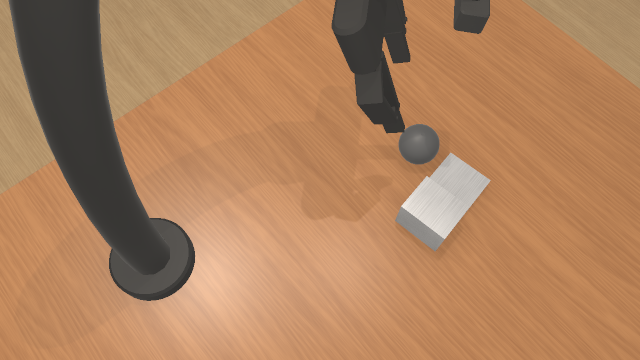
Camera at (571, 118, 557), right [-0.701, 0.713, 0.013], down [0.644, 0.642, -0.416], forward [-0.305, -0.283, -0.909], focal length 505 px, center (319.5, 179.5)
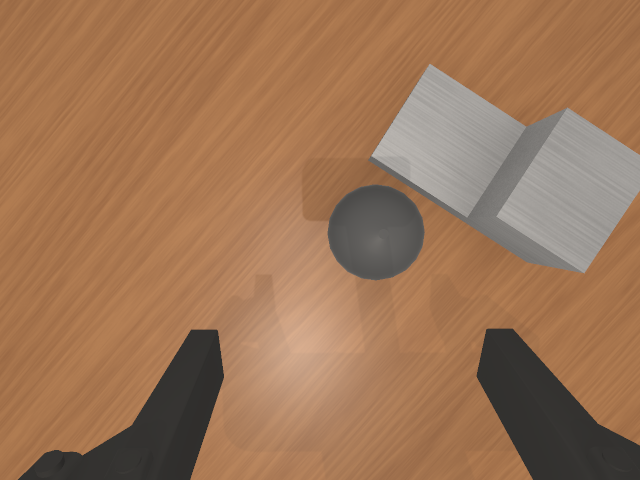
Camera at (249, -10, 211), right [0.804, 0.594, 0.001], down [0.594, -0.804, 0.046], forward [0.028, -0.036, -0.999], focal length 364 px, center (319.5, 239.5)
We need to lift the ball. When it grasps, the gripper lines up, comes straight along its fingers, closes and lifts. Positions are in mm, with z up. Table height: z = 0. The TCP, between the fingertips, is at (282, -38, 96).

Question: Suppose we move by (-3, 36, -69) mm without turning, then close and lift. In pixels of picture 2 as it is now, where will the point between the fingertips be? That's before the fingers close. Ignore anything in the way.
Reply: (377, 245)

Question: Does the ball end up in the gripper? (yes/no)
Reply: yes

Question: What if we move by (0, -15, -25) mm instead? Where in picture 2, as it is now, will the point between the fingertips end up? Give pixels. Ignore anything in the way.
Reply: (322, 361)

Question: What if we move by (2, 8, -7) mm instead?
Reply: (367, 331)
